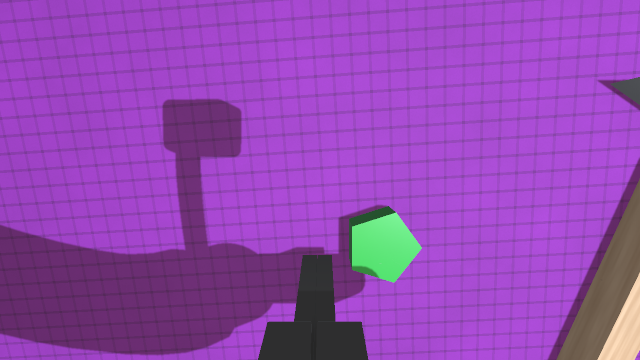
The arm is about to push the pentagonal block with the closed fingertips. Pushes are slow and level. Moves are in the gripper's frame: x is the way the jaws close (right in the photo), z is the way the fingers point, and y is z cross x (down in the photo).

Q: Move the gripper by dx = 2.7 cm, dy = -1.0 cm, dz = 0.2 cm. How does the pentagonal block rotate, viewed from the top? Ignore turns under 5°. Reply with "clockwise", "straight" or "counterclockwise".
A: straight

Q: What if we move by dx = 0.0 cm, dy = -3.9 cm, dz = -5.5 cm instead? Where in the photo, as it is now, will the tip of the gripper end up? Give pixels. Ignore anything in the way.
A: (312, 272)

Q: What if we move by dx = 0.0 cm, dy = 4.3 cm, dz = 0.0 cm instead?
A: (318, 313)

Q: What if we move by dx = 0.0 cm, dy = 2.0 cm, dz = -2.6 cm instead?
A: (317, 322)

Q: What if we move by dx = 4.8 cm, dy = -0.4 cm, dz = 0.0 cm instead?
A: (392, 257)
